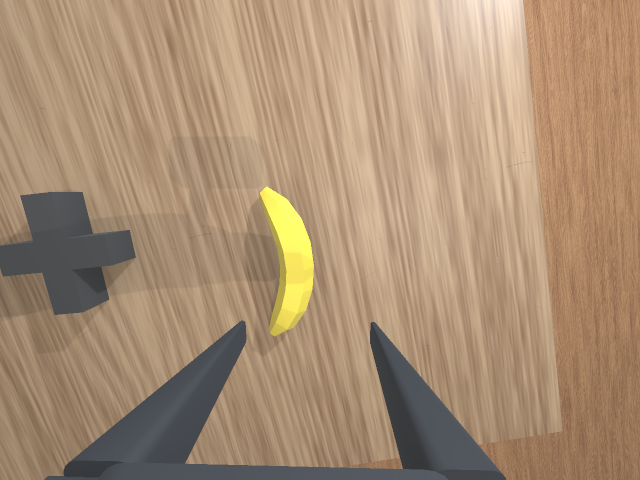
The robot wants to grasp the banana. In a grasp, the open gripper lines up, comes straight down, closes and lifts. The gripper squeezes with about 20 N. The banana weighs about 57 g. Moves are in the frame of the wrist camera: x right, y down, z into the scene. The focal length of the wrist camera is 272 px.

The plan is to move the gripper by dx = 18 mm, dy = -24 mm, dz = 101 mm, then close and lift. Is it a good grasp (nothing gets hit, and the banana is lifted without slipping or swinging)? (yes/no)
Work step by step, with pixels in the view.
Open fingertips: (297, 265) and (368, 265)
Their height above the table: 10 mm
Way in: a finger hits the banana at (293, 270).
Answer: no
